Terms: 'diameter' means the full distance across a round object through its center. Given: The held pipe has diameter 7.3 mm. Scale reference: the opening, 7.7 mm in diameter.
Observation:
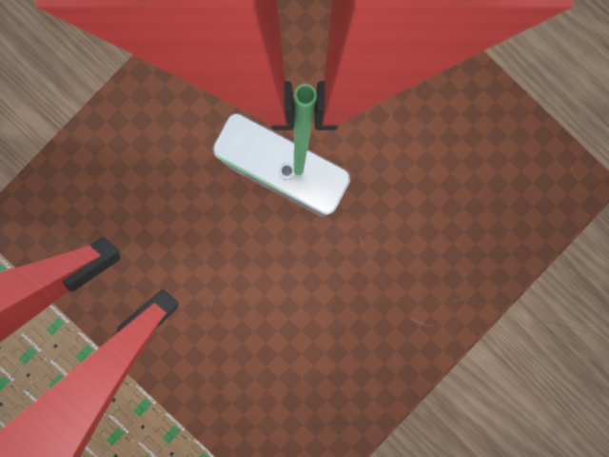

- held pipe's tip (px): (298, 170)
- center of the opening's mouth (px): (286, 170)
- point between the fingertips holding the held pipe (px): (304, 118)
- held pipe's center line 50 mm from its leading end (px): (300, 150)
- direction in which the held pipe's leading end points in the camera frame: [-0.04, 0.01, 1.00]
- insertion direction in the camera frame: [-0.01, 0.00, 1.00]
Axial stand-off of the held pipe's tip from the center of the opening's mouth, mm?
Unclear from nearly end-on: probably 0 to 19 mm. A side view would settle it.
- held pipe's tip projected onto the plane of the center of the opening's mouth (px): (298, 171)
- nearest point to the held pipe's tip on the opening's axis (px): (286, 169)
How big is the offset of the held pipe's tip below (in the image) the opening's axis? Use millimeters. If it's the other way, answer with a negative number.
0.8
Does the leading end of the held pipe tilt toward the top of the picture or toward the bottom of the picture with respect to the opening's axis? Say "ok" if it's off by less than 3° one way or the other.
ok
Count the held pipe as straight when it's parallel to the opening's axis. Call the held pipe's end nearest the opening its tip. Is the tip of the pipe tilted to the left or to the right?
The tip is tilted to the left.
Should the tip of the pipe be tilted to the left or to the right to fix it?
The tip should be tilted to the right.
